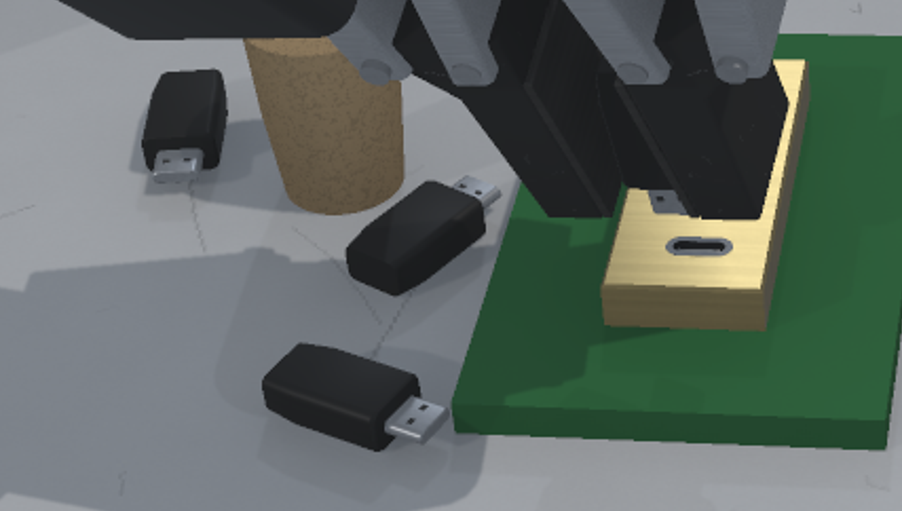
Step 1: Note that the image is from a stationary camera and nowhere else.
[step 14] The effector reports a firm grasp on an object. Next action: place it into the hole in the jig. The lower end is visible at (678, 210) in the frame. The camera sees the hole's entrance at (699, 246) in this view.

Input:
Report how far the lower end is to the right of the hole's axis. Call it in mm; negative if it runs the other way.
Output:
-2.9

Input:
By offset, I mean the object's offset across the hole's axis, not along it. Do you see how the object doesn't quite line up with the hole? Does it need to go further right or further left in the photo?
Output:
It needs to go further right.

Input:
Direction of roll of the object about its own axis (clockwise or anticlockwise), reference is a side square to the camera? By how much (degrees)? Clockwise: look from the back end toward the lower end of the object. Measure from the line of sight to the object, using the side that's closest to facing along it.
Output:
28° clockwise

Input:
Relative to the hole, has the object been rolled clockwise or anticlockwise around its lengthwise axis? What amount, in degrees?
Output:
11° clockwise

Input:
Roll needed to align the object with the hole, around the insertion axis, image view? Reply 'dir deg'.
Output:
ccw 11

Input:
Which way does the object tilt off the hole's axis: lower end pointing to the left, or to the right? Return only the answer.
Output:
right

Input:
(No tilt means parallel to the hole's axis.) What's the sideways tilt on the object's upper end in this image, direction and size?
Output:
Left, 10°

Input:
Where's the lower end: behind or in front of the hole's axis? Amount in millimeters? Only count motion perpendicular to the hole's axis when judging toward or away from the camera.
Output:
0.7 mm in front

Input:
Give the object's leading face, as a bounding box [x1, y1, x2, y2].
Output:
[653, 205, 702, 216]

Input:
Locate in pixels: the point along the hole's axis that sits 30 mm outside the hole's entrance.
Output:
(686, 89)

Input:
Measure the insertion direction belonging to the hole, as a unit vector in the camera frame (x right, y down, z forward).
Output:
[0.05, 0.77, 0.64]

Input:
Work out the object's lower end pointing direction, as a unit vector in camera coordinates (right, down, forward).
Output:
[0.22, 0.75, 0.62]

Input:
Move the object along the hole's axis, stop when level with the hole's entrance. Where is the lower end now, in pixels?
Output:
(681, 250)

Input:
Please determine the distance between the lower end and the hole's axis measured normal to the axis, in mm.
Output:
3.0

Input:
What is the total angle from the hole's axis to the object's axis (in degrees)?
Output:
10
